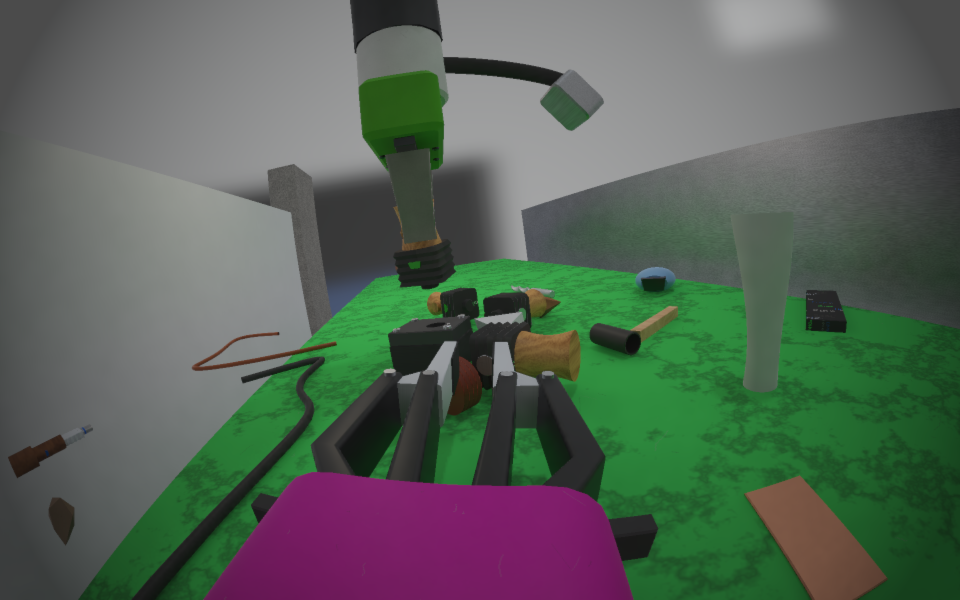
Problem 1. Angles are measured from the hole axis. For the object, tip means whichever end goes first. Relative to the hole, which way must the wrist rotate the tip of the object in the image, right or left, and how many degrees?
Left, 3.1 degrees
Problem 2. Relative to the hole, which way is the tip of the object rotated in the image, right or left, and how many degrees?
Right, 3.1 degrees
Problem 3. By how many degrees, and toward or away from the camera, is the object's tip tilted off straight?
7.7 degrees, away from the camera.
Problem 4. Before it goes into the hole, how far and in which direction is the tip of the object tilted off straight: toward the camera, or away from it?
7.7° away from the camera
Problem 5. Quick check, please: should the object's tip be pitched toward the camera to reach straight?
Yes
